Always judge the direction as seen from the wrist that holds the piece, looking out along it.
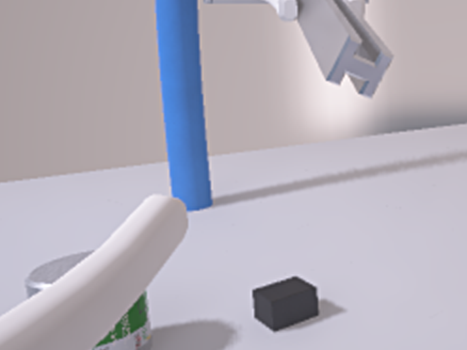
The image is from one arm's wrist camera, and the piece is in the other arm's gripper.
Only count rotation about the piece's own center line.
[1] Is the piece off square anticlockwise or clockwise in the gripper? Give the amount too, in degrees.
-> Anticlockwise, 26 degrees

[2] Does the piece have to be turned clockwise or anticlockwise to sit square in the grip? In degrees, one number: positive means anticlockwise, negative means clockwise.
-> -26
